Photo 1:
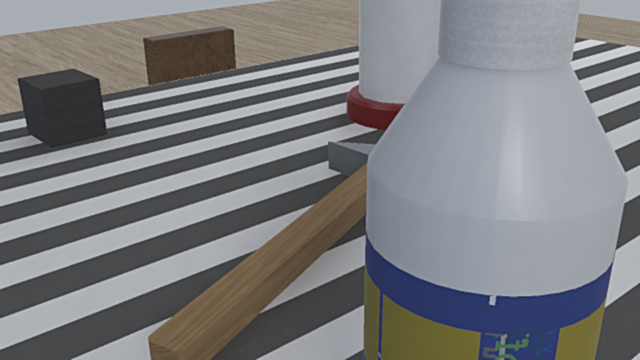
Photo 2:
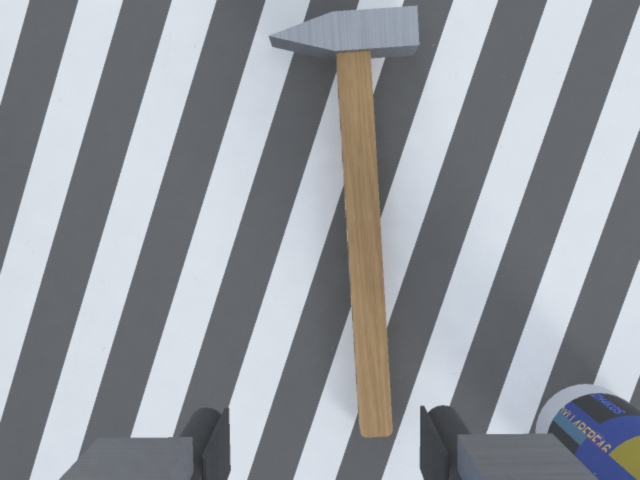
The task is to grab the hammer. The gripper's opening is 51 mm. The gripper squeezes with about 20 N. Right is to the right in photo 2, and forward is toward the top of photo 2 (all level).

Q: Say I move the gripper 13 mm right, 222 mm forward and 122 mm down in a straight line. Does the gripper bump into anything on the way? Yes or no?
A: No
